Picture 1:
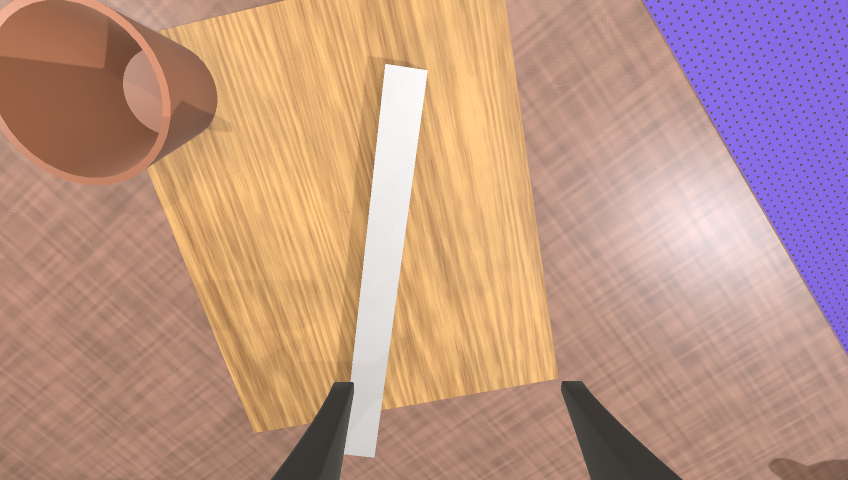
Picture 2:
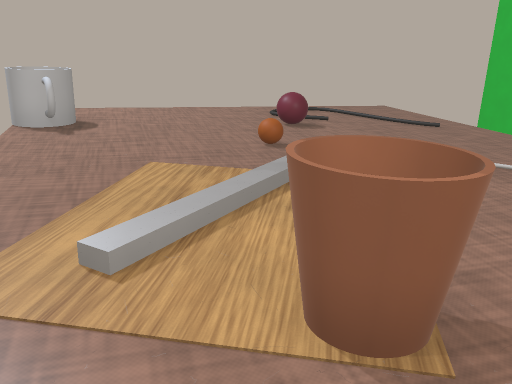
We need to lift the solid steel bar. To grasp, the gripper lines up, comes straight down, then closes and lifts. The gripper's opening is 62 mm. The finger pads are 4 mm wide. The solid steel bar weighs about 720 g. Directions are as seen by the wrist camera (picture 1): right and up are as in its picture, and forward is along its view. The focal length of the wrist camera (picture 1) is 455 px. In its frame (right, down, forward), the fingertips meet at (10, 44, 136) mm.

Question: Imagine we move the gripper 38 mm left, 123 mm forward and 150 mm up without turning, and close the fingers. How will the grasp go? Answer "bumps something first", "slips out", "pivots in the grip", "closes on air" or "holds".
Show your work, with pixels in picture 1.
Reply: Open fingertips: (320, 53) and (430, 52)
Their height above the table: 11 mm
Way in: clear.
Between the pads: nothing. They close 4 mm to the side of it.
Answer: closes on air

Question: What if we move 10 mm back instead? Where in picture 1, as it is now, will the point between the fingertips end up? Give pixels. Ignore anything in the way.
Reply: (460, 397)

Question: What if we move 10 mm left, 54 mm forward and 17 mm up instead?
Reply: (423, 305)
